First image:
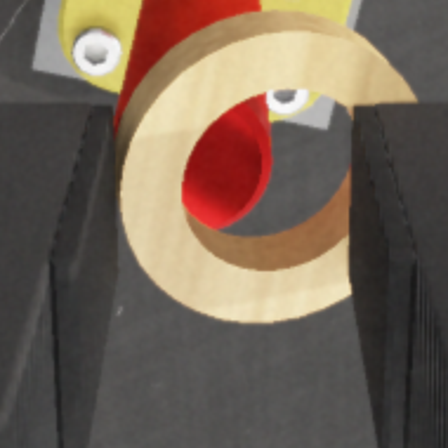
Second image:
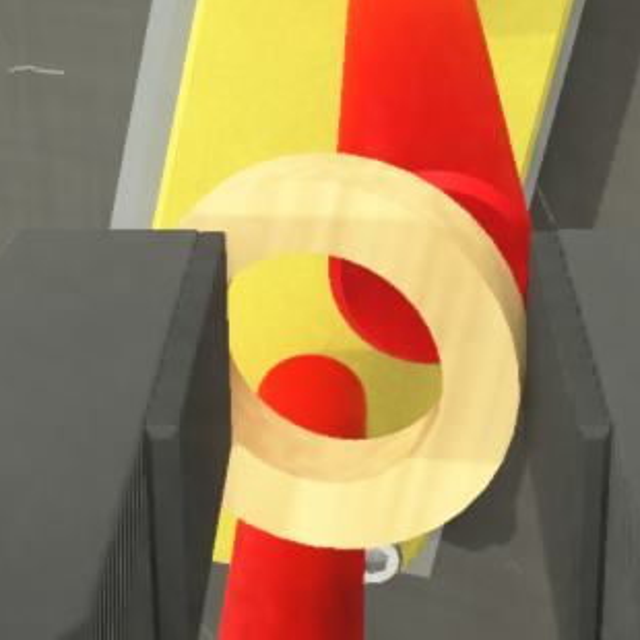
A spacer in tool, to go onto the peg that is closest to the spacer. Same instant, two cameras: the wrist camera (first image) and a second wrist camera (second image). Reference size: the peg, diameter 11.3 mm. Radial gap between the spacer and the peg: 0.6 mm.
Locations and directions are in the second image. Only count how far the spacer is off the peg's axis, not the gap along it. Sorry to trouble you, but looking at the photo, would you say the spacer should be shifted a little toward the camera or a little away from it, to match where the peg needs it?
toward
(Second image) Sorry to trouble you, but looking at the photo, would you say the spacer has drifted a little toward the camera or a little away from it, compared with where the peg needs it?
away
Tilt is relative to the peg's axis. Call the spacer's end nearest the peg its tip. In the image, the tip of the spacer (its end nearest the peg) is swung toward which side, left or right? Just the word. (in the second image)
right
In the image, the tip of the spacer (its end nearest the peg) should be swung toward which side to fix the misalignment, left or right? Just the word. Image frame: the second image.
left
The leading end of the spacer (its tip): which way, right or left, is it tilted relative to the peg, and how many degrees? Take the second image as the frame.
Right, 13°
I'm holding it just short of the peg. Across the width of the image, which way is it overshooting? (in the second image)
To the left.
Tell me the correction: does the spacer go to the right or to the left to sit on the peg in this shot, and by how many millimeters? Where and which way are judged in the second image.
To the right, 5.0 millimeters
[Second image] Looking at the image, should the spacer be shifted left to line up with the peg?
No
